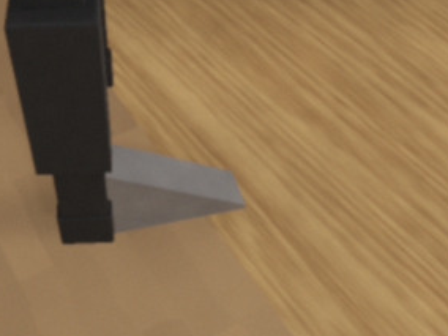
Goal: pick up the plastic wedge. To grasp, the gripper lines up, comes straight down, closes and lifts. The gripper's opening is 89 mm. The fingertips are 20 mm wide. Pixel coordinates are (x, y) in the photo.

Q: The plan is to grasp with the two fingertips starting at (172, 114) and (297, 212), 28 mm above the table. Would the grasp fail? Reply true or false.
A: true
